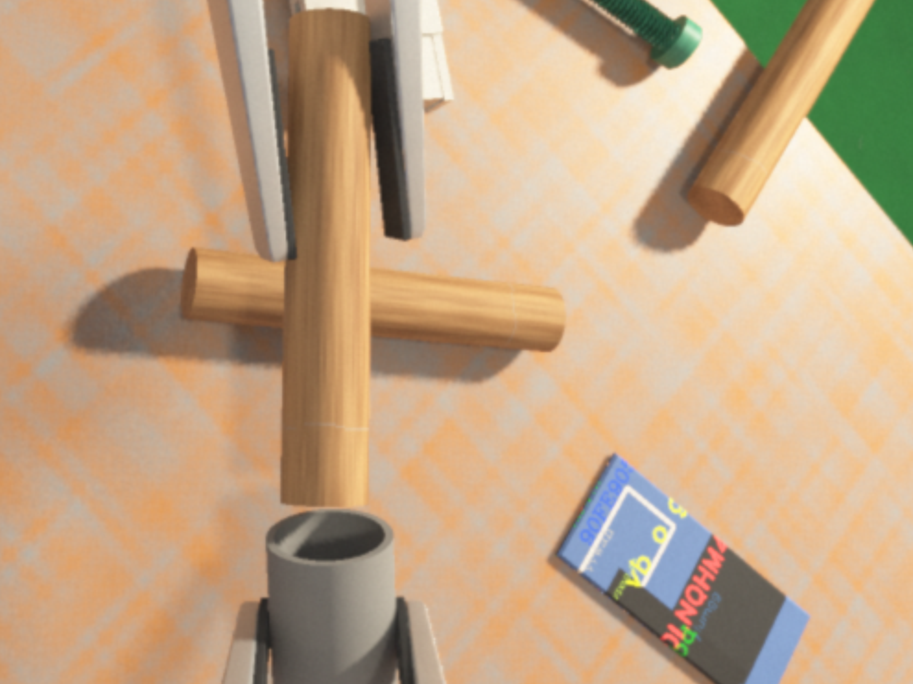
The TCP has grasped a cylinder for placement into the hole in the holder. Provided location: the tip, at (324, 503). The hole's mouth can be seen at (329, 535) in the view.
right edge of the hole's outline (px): (385, 533)
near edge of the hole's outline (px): (330, 561)
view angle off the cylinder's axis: 85 deg
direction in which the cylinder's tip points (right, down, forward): [-0.01, 0.98, -0.19]
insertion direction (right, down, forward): [0.03, 0.99, 0.14]
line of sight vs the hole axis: 65 deg
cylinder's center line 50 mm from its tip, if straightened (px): (312, 179)
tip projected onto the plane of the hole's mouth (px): (325, 528)
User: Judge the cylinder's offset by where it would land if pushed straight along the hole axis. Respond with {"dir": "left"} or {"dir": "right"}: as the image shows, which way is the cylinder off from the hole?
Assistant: {"dir": "left"}
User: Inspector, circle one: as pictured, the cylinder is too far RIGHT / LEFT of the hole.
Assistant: Left
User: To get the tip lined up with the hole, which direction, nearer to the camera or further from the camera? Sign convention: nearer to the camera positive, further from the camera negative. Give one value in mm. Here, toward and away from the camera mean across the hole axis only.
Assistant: 2.4
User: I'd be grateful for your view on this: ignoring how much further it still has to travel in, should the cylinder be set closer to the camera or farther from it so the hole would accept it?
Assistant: closer
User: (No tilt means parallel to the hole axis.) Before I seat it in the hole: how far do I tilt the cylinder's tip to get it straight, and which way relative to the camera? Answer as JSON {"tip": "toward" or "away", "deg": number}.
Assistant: {"tip": "away", "deg": 19}
